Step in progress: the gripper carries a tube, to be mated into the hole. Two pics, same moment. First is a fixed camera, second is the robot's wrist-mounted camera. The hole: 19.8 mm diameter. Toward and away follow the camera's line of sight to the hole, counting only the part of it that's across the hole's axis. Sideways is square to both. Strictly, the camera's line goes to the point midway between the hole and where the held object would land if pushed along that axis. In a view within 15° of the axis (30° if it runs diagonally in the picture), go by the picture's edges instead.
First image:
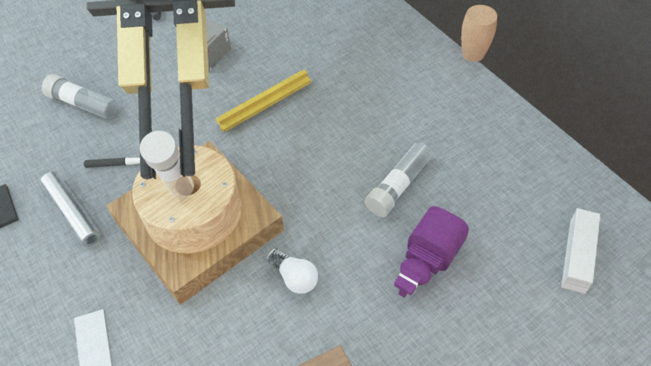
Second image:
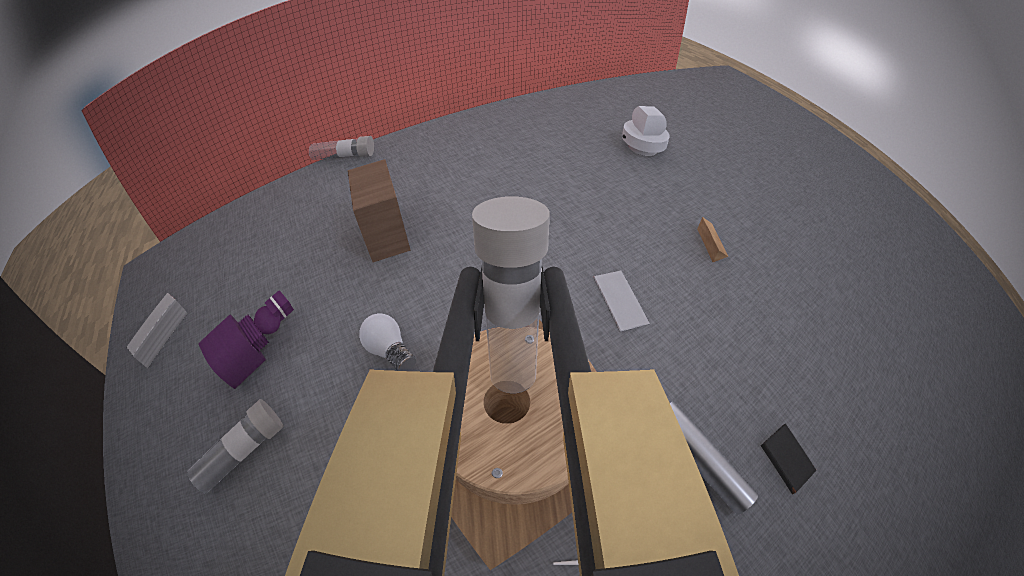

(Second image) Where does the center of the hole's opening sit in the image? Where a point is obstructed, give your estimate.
[506, 401]
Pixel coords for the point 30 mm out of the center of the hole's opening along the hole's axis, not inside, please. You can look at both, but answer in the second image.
[505, 370]
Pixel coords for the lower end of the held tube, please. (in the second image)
[513, 376]
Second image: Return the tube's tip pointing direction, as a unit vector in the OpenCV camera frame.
[0.01, 0.79, 0.61]
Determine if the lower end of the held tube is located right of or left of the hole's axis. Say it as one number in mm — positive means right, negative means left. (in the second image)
2.9
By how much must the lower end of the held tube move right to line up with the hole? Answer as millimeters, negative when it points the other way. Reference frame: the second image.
-2.9
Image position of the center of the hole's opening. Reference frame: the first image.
[188, 184]
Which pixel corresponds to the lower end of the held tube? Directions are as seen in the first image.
[181, 187]
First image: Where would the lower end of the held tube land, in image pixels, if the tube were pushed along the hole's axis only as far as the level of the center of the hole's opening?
[183, 193]
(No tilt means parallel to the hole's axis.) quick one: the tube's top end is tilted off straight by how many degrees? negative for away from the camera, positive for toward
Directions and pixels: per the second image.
-14°
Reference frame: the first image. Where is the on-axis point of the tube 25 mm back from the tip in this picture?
[174, 174]
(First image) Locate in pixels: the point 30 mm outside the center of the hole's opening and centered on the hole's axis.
[179, 161]
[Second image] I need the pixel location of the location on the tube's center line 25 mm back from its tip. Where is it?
[512, 333]
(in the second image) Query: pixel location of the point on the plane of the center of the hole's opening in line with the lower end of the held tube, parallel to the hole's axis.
[513, 385]
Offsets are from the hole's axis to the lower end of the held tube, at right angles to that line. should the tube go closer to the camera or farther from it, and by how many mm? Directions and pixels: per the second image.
closer to the camera, 7.7 mm
